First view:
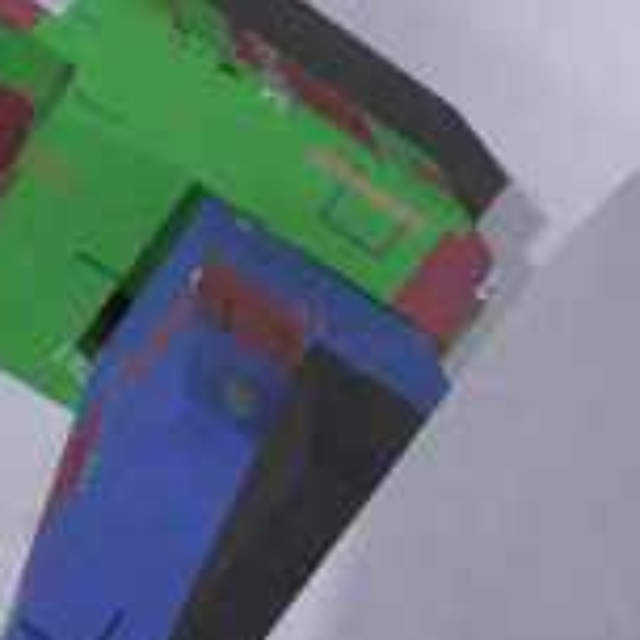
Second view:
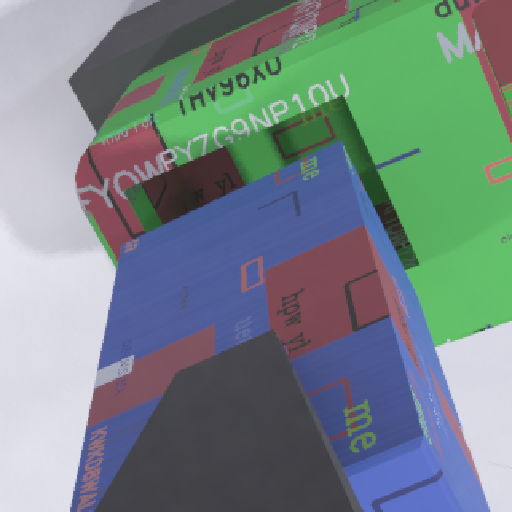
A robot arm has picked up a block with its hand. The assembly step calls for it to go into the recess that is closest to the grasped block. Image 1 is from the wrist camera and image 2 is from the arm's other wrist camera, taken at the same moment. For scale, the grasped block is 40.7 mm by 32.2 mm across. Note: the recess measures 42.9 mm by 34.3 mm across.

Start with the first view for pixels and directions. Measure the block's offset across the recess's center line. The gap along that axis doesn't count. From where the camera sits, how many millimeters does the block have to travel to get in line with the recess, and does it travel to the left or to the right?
3 mm, to the left
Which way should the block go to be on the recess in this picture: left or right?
left
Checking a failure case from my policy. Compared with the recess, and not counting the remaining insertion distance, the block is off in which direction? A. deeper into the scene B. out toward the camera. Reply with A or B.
B
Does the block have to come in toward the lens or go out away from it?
out
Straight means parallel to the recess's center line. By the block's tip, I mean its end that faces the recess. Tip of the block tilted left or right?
Right
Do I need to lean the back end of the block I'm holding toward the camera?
No.
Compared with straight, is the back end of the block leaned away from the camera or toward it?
Toward the camera
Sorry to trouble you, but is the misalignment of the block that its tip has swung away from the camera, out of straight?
Yes
